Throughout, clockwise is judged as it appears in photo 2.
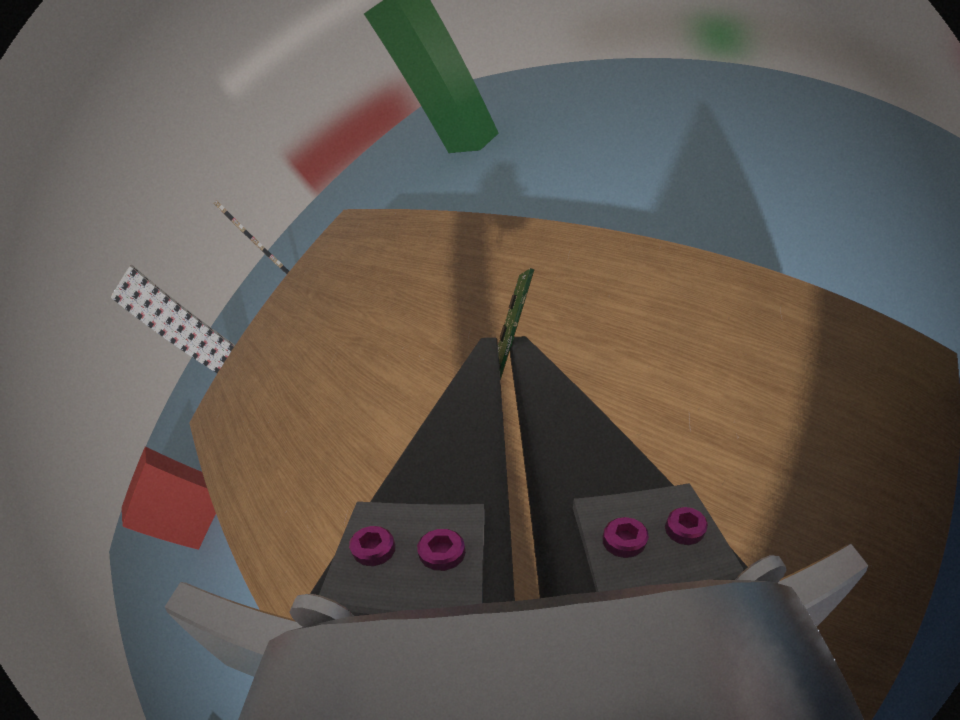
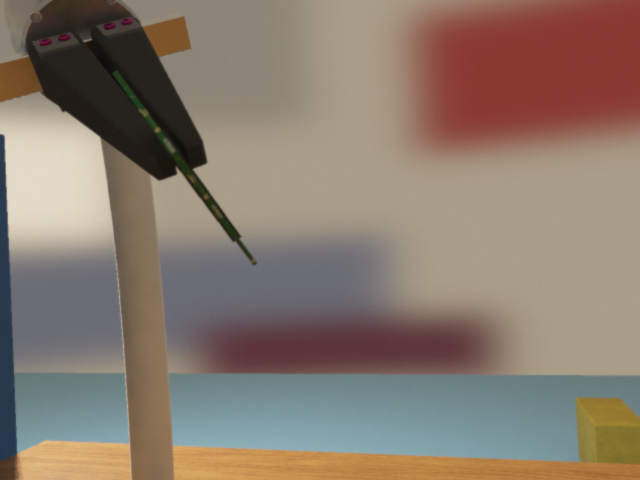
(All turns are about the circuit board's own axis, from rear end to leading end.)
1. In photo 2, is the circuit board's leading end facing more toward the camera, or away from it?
Toward

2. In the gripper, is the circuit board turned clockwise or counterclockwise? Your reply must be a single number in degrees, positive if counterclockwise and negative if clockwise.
19

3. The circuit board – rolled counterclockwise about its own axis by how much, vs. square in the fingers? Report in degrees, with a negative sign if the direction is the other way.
19
